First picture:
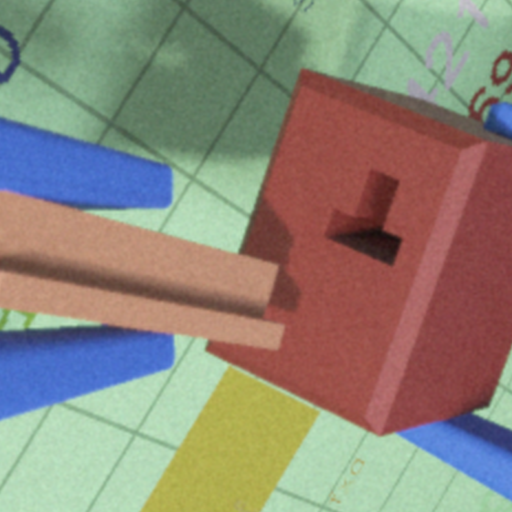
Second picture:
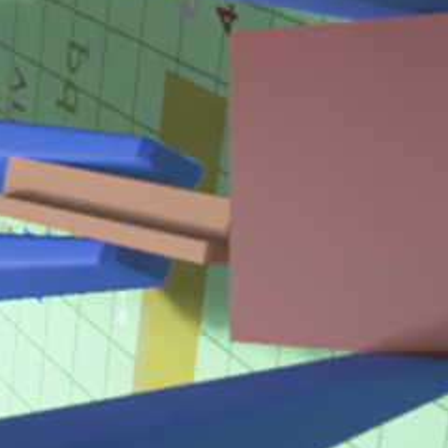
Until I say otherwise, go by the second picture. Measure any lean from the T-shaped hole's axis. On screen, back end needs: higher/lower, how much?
Lower, 8°
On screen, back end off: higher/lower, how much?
Higher, 8°
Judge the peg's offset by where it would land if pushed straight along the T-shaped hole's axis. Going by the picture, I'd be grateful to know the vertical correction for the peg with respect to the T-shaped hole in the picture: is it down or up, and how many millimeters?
Up, 9.7 mm
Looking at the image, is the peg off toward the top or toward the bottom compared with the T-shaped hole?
It's off toward the bottom of the image.
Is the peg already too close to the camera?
No
